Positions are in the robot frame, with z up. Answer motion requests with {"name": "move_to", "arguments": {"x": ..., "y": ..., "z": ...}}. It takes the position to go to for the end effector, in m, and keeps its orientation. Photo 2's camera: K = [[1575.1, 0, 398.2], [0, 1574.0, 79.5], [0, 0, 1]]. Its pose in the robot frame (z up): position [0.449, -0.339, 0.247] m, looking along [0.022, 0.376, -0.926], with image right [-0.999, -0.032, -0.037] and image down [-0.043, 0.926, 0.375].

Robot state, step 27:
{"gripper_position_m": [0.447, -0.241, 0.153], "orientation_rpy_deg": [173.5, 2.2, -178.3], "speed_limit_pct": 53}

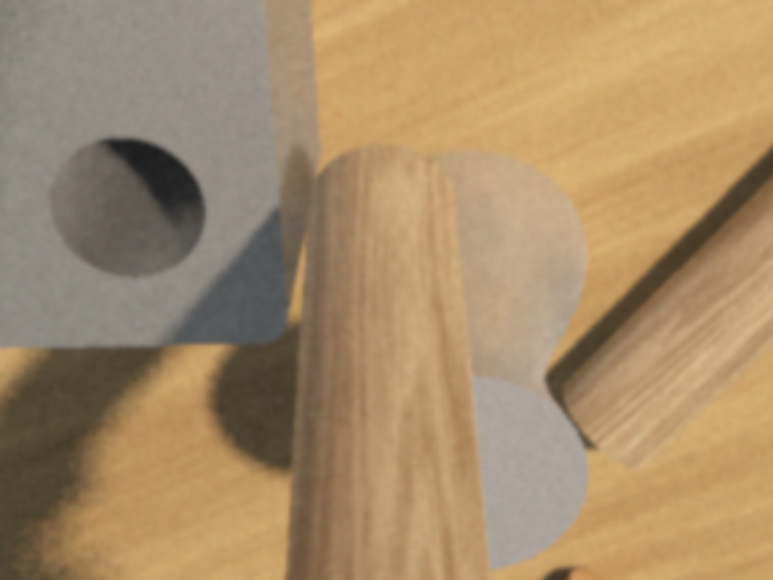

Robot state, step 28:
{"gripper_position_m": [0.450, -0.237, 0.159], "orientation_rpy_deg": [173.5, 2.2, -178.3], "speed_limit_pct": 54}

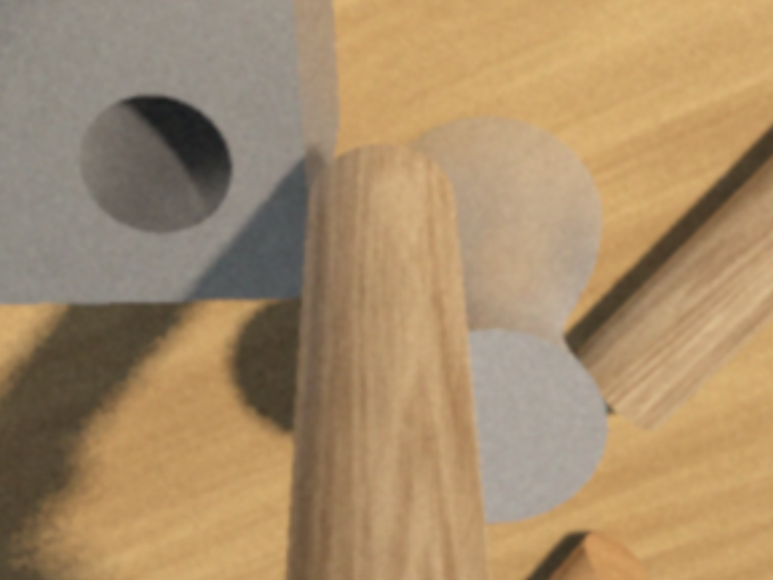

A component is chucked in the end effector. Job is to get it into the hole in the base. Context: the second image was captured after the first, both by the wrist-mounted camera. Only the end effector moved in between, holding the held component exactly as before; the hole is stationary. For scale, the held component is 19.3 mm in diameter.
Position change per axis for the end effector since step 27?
[0.003, 0.004, 0.006]
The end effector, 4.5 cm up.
{"name": "move_to", "arguments": {"x": 0.450, "y": -0.237, "z": 0.204}}
